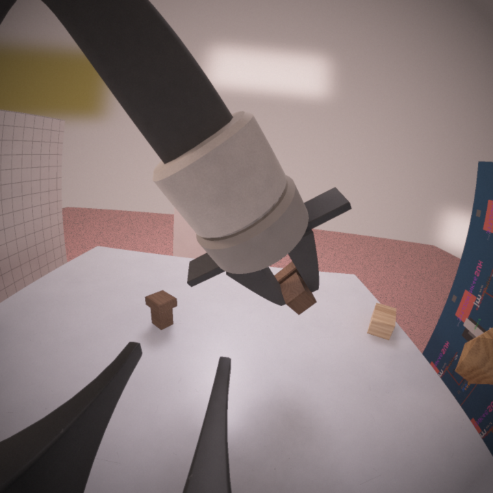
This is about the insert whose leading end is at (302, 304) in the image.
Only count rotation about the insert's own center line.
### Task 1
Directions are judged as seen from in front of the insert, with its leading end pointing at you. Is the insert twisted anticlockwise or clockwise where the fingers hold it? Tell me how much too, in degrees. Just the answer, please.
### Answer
12° anticlockwise
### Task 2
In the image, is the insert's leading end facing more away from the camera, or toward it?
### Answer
Toward
